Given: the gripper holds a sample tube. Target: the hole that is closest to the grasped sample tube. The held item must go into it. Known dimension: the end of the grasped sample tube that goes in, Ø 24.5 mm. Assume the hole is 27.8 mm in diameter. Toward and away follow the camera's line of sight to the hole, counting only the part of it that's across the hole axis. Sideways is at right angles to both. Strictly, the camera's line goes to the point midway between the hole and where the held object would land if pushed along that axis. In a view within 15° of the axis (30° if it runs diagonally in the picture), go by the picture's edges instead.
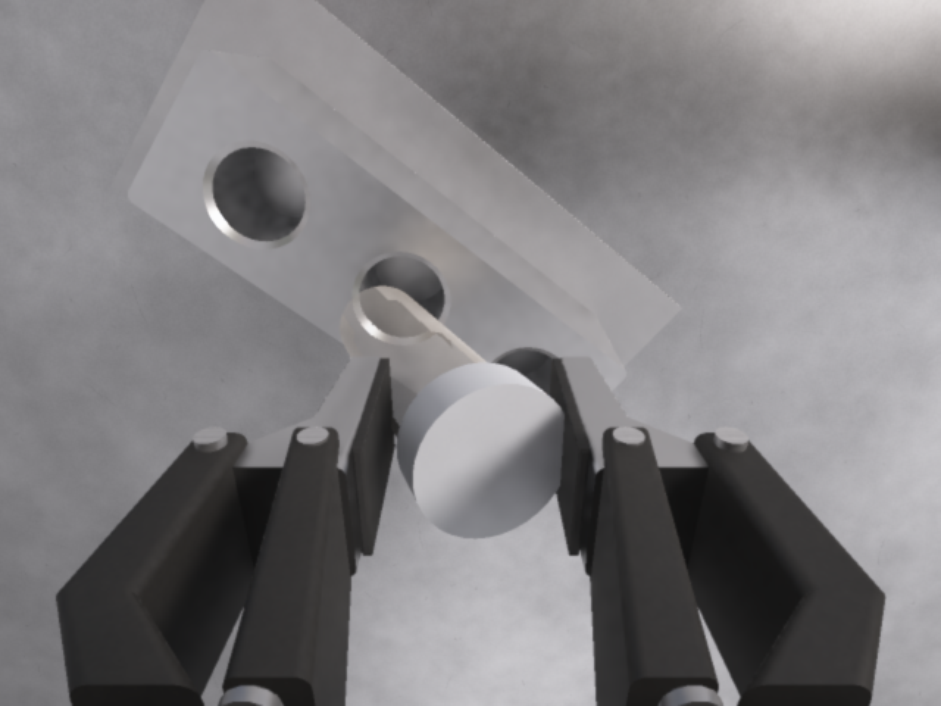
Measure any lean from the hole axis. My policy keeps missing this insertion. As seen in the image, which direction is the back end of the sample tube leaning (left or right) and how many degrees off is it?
Right, 18.1 degrees
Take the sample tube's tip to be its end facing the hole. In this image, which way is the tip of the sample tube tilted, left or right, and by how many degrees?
Left, 18.1 degrees
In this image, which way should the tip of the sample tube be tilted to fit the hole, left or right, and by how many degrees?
Right, 18.1 degrees
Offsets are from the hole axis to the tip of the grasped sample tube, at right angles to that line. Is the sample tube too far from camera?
Yes
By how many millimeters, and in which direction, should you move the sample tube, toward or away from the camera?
4.0 mm toward the camera
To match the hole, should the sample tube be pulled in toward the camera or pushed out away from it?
Pulled in
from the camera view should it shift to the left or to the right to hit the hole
to the right
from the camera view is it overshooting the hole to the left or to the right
to the left
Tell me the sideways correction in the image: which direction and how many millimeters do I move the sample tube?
Right, 3.5 mm
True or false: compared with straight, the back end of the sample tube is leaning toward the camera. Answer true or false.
true
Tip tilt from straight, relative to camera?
12.3° away from the camera.
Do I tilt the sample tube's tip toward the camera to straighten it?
Yes.
